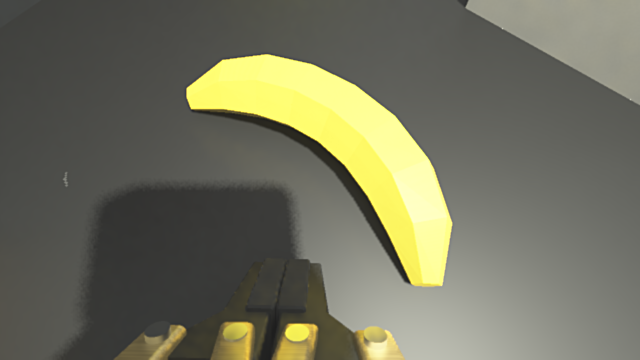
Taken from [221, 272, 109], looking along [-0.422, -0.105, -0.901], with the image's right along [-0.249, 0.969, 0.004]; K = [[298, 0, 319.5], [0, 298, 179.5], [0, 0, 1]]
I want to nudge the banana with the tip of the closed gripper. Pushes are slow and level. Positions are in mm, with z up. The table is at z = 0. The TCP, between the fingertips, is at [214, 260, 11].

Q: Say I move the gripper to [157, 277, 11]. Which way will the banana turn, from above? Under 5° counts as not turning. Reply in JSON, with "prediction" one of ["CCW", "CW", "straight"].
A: {"prediction": "CCW"}

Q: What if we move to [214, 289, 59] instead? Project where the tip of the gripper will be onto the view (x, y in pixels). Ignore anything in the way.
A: [437, 305]
